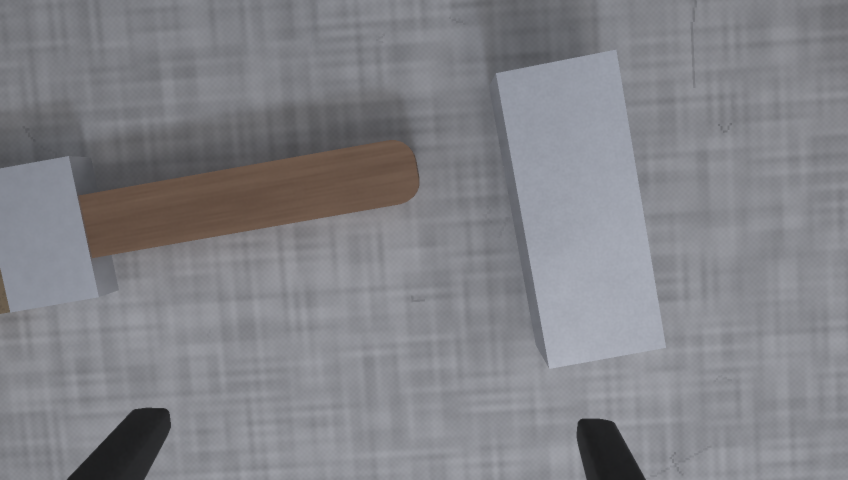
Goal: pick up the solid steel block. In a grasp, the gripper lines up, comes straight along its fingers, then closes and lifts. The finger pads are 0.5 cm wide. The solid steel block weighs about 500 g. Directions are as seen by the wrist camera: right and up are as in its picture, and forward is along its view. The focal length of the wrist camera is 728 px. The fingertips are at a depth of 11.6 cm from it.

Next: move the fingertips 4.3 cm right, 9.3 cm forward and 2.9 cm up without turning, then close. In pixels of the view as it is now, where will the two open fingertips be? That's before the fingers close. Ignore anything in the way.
(433, 238) and (660, 242)

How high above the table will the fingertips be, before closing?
0.6 cm

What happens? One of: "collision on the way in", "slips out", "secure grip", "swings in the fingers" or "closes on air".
secure grip

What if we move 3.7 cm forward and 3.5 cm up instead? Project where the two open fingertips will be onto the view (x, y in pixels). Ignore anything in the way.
(231, 208) and (539, 214)

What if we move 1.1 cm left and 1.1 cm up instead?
(101, 353) and (507, 362)

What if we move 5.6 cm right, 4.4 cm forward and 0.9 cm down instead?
(491, 410) and (788, 418)

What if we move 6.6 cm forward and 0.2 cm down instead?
(262, 361) and (521, 367)
